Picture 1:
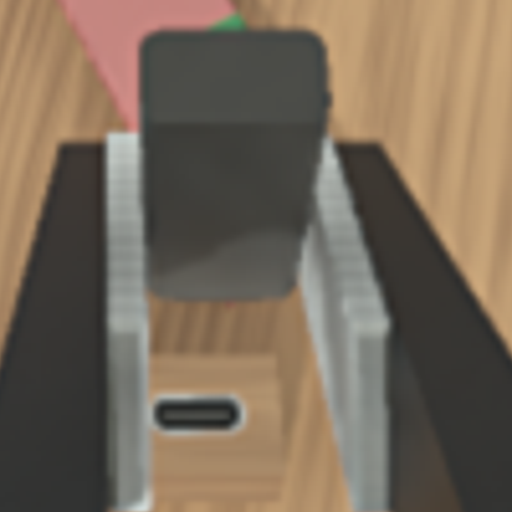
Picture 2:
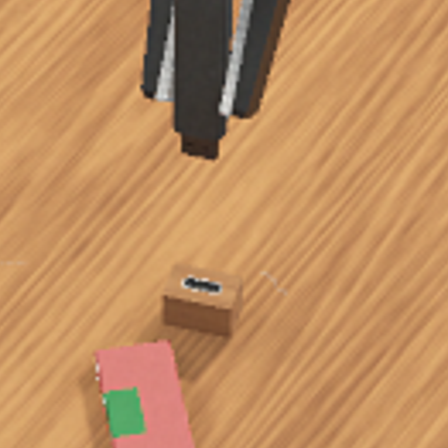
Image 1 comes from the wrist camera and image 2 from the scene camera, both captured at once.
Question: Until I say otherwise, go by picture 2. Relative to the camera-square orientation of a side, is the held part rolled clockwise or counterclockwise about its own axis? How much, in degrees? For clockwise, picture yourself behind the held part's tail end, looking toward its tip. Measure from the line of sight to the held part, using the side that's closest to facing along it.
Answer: Can't tell exactly from this view: somewhere between 38° clockwise and 9° clockwise. A closer look or another angle would help.
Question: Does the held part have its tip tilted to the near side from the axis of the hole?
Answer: yes
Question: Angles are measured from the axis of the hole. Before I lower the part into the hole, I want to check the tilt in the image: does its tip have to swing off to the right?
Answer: Yes
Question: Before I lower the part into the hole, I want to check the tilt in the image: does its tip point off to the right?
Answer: No
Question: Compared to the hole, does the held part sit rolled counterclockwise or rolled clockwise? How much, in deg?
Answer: clockwise, 1°
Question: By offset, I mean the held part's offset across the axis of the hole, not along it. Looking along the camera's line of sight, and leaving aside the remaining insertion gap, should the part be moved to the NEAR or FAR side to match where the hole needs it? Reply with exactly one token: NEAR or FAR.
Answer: NEAR
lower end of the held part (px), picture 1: (217, 286)
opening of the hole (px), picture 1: (196, 413)
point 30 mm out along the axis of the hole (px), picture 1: (206, 310)
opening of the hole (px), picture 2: (202, 285)
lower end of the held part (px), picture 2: (199, 154)
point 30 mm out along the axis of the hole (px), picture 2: (200, 193)
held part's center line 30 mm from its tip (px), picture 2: (202, 44)
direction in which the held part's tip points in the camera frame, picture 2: [-0.02, 0.64, 0.77]
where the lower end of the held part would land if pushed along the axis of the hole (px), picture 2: (202, 280)
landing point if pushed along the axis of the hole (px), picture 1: (202, 430)
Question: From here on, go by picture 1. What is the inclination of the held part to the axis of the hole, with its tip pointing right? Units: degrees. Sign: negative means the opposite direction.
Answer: 1
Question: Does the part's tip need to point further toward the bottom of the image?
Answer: Yes
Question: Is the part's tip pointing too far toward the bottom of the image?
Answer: No
